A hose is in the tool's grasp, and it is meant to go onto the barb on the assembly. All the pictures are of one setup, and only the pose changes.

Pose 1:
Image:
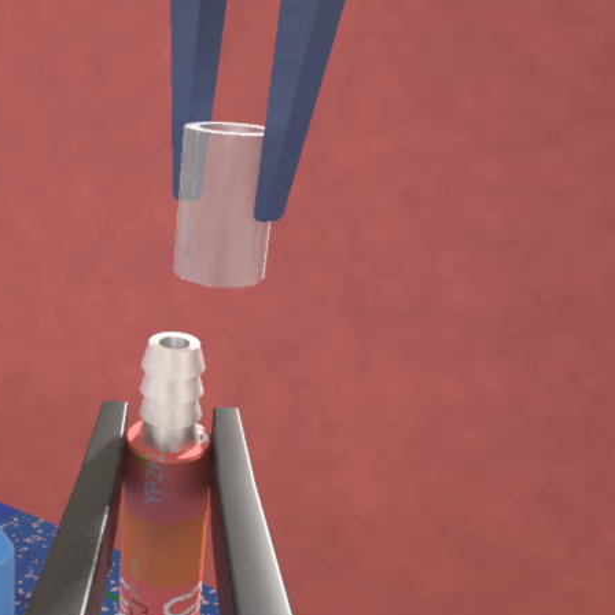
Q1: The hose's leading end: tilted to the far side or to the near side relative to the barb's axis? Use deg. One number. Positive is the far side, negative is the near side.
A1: -1.5
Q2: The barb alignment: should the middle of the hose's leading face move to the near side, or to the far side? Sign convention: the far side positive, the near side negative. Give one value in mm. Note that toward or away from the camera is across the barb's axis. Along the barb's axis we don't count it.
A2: -8.8
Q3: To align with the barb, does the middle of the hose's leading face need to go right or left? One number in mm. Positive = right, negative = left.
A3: -8.0
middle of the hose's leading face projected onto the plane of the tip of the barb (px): [214, 328]
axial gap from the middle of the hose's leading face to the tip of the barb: 12.2 mm

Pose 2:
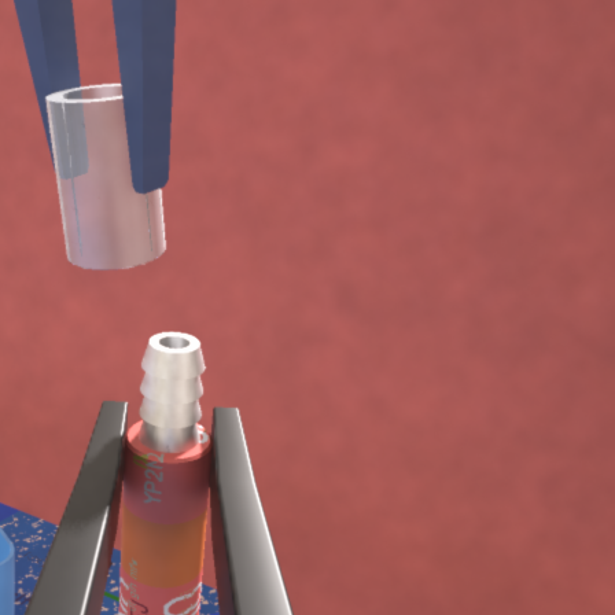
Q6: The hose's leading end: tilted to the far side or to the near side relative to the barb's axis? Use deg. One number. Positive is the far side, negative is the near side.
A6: +2.8
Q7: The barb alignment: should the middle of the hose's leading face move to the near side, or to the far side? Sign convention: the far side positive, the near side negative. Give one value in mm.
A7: +3.5
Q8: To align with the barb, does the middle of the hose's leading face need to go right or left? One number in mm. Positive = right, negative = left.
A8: +12.0
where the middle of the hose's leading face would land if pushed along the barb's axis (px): [114, 346]
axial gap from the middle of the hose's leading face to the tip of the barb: 19.5 mm
